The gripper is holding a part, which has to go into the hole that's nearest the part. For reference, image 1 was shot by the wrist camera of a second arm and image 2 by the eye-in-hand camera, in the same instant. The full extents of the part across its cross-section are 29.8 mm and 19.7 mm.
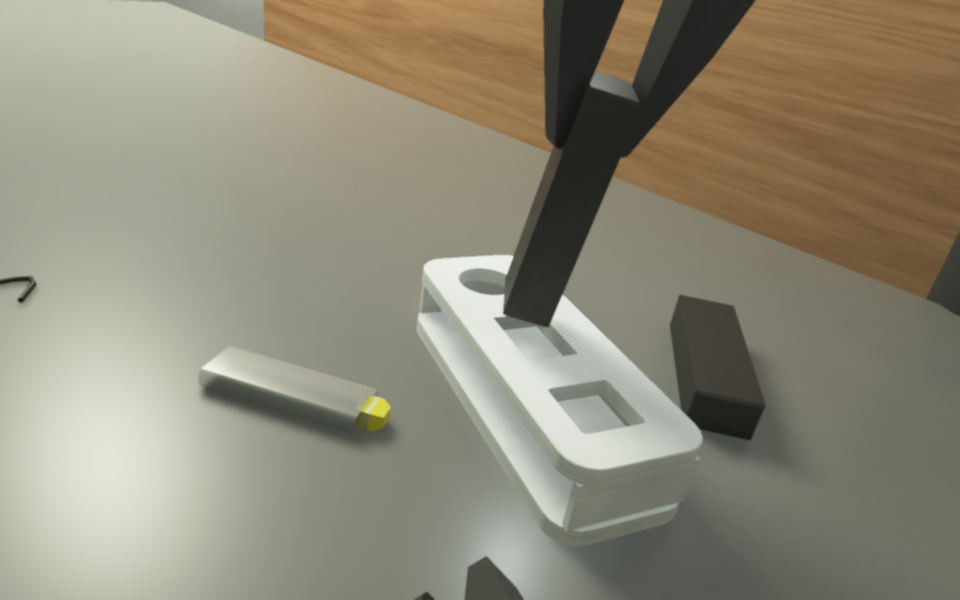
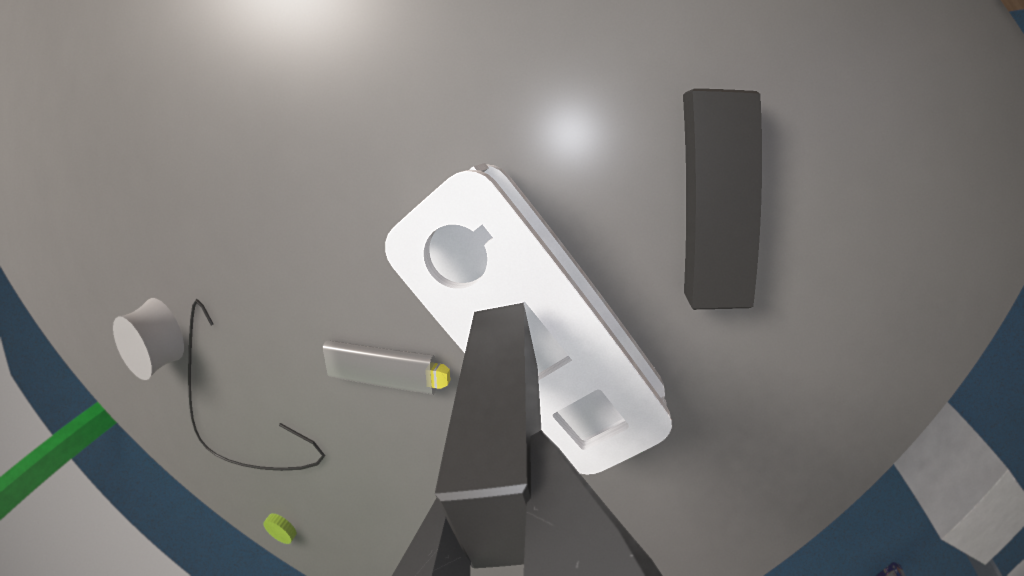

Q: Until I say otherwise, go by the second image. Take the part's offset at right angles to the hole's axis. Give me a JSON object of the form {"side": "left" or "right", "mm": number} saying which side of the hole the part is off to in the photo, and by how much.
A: {"side": "left", "mm": 8.9}

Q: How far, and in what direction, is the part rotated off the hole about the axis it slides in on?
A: 27 degrees clockwise

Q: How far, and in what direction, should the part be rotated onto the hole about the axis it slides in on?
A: 27 degrees counterclockwise

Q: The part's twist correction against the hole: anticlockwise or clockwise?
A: The twist correction is anticlockwise.

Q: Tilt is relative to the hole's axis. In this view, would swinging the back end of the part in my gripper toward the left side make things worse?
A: No

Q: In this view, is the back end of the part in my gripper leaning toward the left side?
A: No

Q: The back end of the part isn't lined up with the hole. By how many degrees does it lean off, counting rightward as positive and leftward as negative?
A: +9°

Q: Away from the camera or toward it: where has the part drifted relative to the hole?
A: Toward it

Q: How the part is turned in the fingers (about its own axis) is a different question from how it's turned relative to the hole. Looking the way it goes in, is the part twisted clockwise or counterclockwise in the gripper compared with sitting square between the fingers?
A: It's twisted clockwise in the gripper.

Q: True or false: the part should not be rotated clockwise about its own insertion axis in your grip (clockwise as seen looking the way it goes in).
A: True
